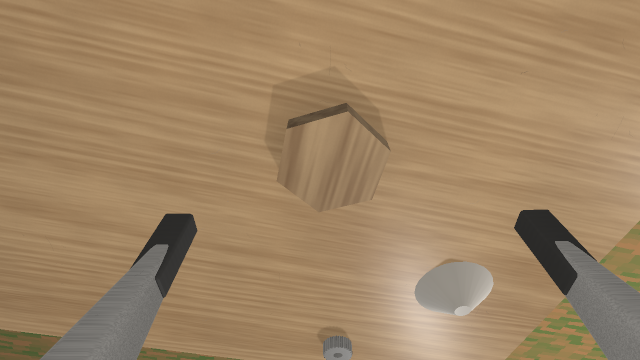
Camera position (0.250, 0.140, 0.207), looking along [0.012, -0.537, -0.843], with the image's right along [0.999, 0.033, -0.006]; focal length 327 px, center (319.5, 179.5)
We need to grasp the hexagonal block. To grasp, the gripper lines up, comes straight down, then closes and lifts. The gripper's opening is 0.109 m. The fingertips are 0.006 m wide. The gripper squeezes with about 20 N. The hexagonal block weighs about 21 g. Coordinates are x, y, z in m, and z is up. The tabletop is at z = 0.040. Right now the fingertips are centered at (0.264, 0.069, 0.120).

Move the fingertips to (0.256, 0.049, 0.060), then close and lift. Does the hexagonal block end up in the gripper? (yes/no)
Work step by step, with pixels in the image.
Open fingertips: (224, 176) and (430, 173)
Their height above the table: 0.020 m
Way in: clear.
Between the pads: nothing. They close 0.007 m short of it.
Answer: no
